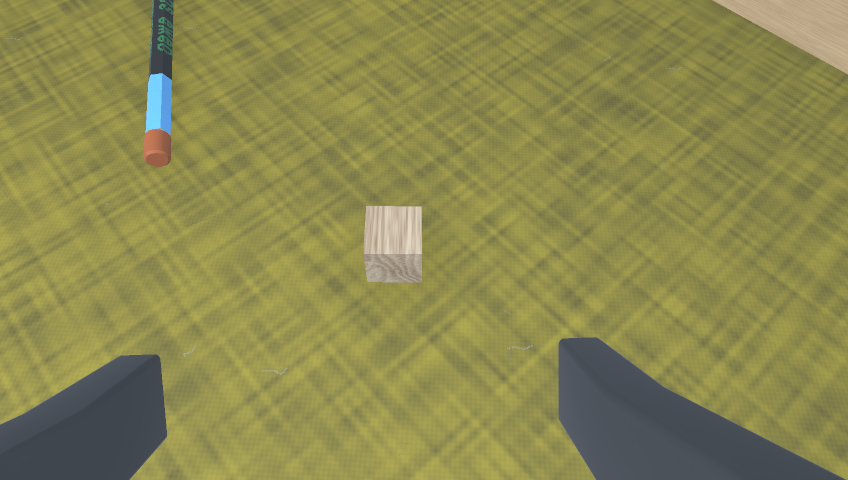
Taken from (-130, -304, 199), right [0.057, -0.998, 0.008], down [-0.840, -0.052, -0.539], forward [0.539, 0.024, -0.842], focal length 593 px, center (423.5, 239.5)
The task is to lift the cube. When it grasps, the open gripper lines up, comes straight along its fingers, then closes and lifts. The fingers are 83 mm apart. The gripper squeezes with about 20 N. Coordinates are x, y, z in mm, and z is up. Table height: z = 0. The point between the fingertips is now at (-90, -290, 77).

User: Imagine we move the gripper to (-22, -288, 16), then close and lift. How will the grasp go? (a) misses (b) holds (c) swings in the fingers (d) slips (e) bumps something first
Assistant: b
